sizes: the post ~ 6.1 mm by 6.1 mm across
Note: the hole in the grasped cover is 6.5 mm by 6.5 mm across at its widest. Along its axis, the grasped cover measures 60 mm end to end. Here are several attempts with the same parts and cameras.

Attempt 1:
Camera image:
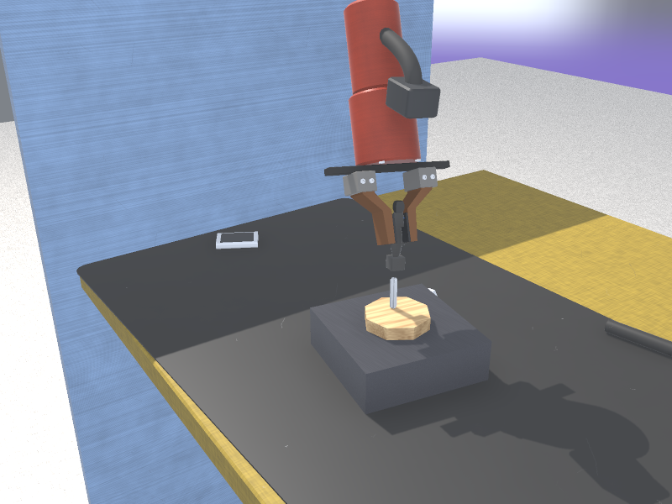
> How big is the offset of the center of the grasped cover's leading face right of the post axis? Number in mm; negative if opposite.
0.8
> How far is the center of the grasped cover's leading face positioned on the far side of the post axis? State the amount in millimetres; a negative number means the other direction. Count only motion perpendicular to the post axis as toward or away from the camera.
3.3
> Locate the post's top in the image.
(393, 277)
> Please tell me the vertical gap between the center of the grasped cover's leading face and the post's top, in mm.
7.4 mm

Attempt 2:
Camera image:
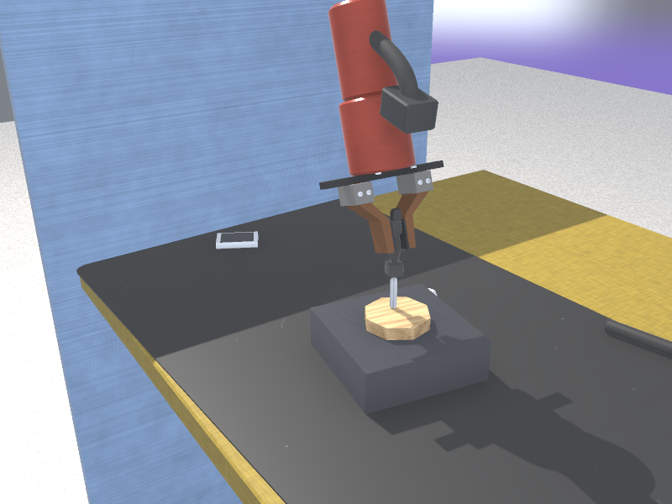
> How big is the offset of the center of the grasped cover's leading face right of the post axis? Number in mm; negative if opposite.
0.1
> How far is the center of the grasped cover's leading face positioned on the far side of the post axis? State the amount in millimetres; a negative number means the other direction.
0.2
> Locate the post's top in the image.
(393, 277)
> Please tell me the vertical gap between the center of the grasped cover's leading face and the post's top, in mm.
3.6 mm

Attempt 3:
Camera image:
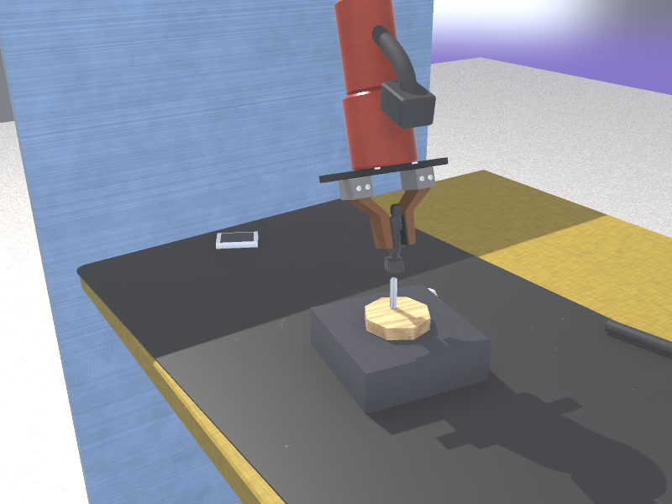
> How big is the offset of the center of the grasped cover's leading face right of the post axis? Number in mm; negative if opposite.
0.0
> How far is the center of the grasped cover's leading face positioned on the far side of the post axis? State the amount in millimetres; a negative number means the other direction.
0.0
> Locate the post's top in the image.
(393, 277)
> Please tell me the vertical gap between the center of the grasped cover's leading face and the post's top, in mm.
7.6 mm

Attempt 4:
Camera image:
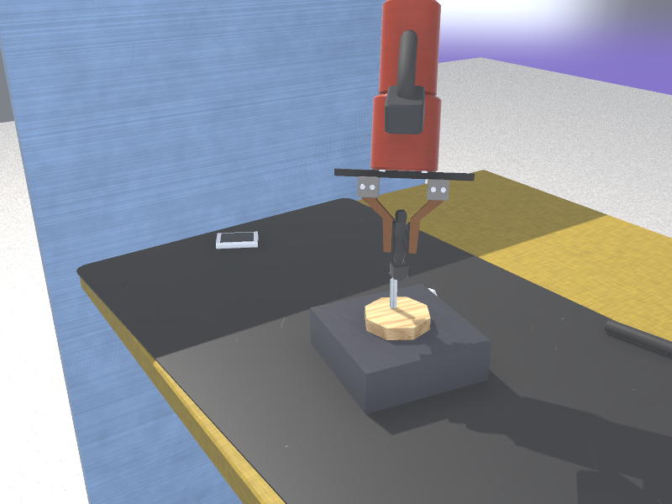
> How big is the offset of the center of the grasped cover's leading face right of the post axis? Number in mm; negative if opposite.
4.0
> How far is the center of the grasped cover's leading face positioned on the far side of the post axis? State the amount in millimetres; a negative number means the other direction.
-4.1
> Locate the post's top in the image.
(393, 277)
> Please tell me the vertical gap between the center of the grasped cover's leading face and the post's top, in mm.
4.2 mm

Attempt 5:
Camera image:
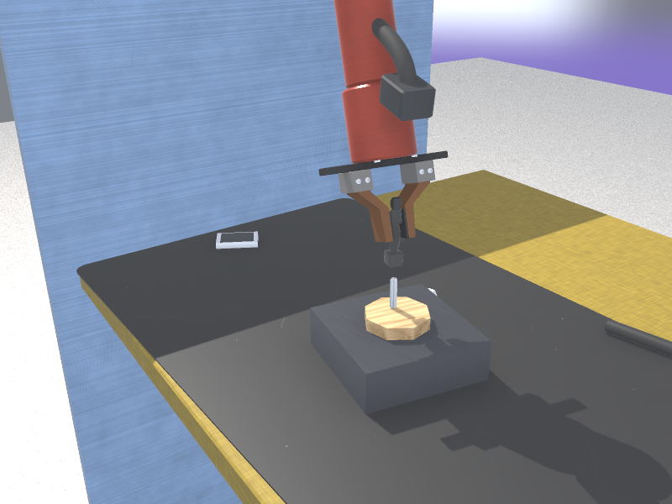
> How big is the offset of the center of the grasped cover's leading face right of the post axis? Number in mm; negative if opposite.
-1.0
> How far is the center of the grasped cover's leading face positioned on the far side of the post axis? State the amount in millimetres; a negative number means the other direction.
1.7
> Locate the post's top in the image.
(393, 277)
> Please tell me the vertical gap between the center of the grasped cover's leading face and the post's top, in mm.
12.8 mm

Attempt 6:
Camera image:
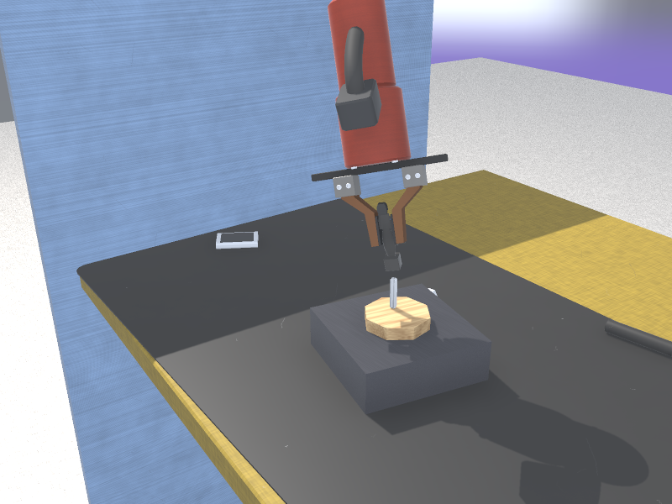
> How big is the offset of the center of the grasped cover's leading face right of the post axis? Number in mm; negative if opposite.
-0.3
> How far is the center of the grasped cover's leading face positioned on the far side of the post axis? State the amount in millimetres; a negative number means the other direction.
1.4
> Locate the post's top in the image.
(393, 277)
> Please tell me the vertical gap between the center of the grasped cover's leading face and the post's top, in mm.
9.3 mm

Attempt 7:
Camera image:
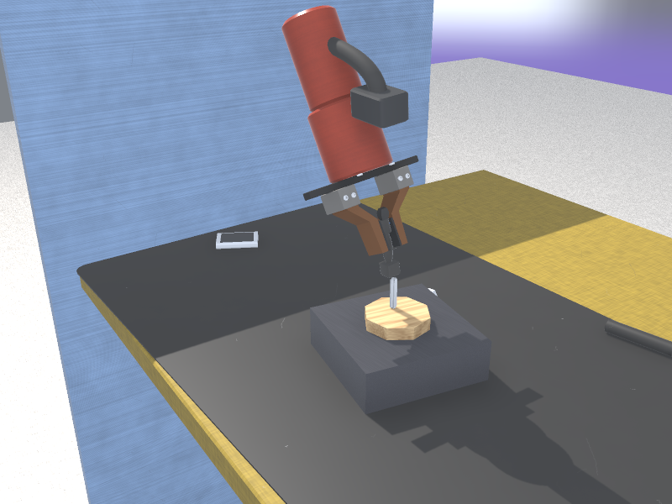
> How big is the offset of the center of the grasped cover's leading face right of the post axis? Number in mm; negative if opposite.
-3.0
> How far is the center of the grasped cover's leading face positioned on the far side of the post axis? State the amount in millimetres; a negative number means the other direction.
-2.5
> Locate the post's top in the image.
(393, 277)
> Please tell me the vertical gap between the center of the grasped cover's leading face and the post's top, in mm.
4.8 mm

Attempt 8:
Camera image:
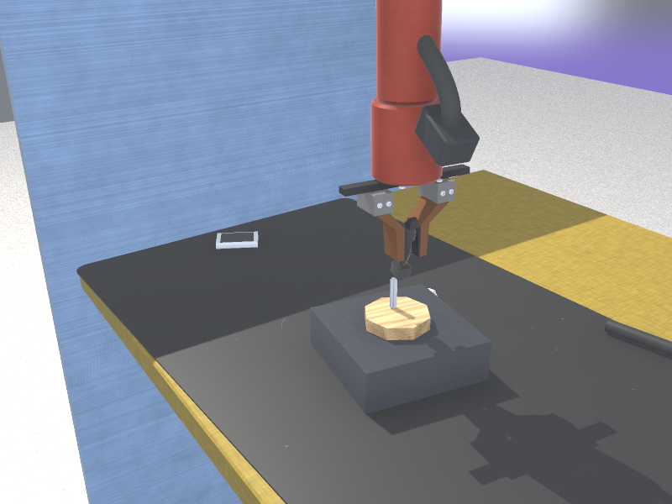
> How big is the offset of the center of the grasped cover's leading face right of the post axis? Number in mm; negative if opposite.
4.8
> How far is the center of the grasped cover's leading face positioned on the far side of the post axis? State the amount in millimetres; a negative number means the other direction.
-5.7
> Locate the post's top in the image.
(393, 277)
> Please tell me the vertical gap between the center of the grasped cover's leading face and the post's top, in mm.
7.0 mm
